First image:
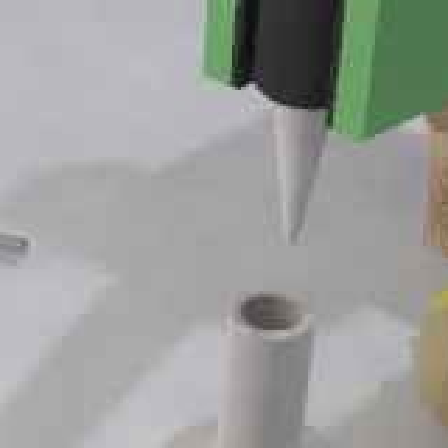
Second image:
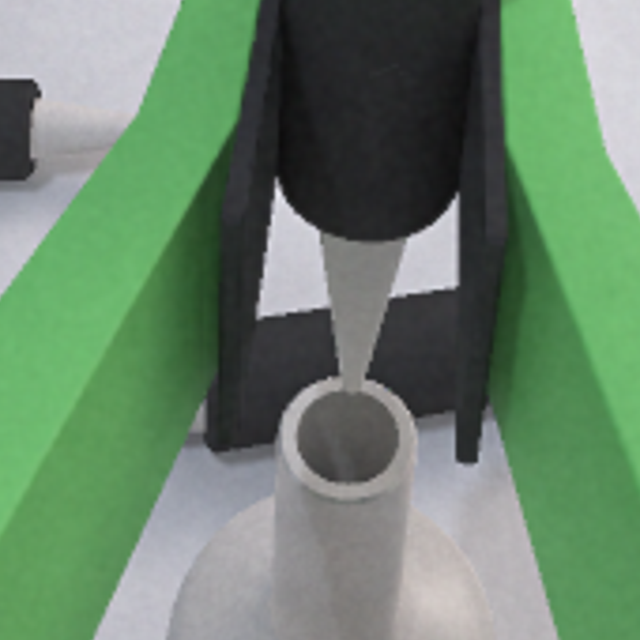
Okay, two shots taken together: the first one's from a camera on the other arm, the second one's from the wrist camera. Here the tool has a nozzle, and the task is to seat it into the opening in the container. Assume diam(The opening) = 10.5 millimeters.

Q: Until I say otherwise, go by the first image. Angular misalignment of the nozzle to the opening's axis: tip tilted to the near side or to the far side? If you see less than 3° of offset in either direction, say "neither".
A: neither
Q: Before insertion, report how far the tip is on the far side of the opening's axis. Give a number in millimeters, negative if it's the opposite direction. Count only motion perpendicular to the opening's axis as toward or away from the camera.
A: 3
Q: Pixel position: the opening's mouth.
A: (272, 312)
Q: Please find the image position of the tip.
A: (290, 241)
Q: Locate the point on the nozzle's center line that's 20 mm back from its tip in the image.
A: (302, 128)
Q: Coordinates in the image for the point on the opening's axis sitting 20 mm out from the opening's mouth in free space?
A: (282, 205)
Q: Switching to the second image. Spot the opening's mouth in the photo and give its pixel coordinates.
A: (347, 435)
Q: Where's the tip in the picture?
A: (352, 383)
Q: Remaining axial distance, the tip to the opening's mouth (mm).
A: 12 mm
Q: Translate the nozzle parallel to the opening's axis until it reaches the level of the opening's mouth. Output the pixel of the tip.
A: (345, 465)
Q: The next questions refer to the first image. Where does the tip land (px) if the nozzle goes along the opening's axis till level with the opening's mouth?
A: (284, 304)
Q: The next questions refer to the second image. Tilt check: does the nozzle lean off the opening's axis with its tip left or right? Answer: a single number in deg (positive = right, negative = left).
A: 0
